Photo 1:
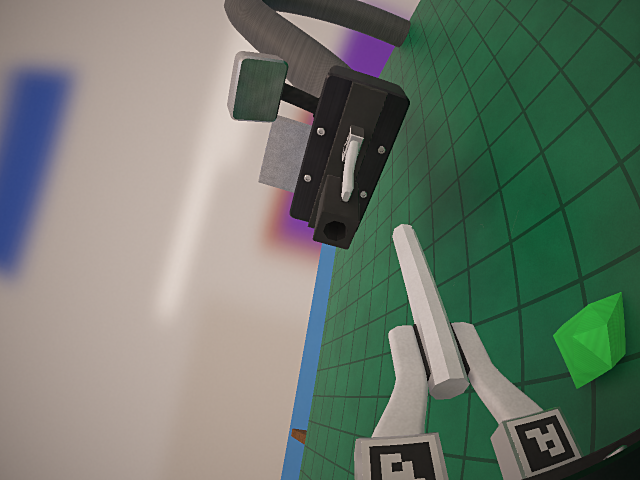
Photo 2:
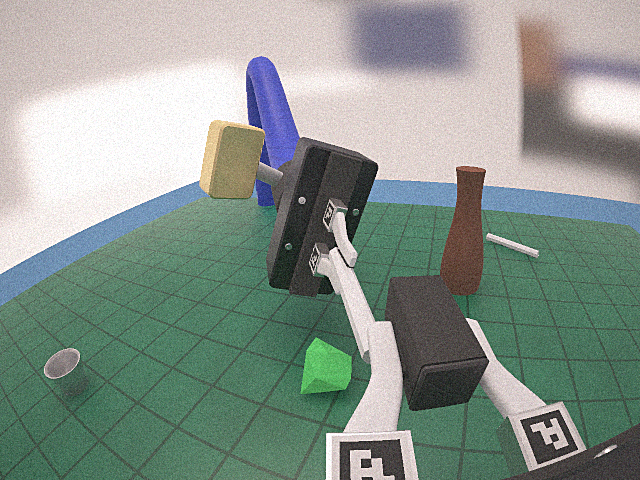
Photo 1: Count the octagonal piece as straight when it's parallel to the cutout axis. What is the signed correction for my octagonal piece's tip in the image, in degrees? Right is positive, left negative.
2.6°

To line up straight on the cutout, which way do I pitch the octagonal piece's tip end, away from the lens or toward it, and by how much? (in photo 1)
Toward the lens, 6.1°

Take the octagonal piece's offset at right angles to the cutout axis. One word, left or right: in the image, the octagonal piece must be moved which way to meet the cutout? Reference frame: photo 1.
left
